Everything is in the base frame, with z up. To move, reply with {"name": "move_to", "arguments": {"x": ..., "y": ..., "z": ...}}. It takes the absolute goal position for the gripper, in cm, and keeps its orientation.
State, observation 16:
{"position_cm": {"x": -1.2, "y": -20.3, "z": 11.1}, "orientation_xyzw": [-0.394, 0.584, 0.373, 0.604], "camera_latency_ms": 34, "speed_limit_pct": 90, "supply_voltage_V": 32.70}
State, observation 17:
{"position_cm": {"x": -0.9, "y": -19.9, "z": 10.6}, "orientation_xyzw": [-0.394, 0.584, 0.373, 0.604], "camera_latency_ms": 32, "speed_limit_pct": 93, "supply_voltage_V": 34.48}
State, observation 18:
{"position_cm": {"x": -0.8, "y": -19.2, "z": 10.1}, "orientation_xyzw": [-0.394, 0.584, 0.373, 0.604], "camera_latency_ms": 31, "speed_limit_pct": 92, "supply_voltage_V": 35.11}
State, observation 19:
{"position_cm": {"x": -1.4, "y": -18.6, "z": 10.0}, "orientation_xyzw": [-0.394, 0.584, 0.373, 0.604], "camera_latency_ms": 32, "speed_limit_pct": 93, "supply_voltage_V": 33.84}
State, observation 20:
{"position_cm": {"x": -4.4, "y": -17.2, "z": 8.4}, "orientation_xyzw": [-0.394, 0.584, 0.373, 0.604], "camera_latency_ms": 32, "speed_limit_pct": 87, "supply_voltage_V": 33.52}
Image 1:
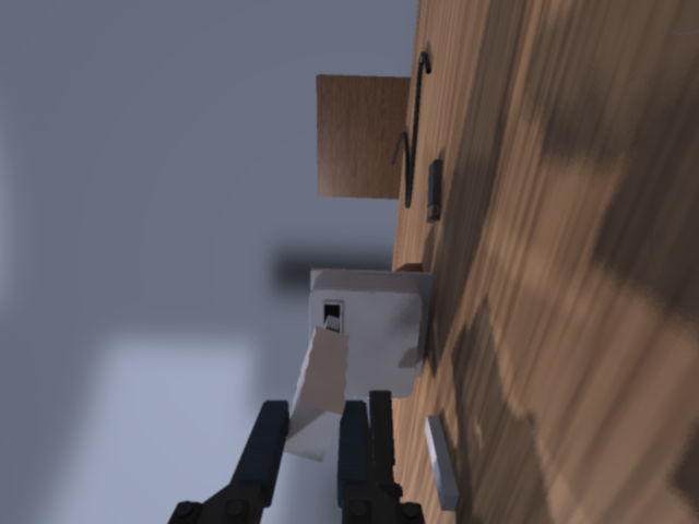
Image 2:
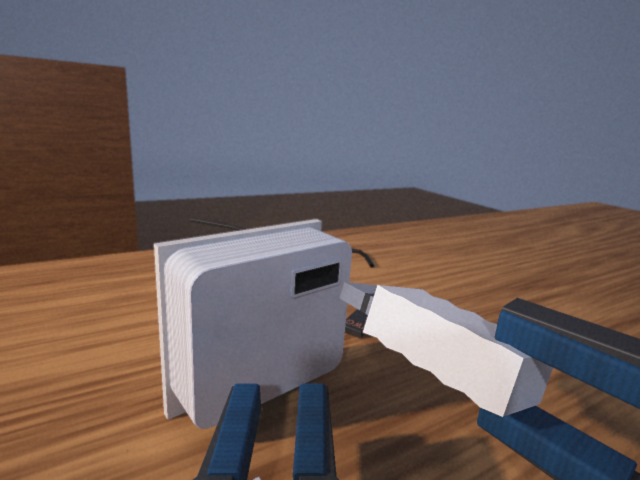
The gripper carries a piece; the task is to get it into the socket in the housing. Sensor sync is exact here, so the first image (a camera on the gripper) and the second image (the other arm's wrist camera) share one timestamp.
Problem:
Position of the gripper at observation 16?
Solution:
{"x": -1.2, "y": -20.3, "z": 11.1}
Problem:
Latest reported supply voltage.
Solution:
33.52 V
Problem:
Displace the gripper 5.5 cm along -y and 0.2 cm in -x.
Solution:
{"name": "move_to", "arguments": {"x": -4.6, "y": -22.7, "z": 8.4}}
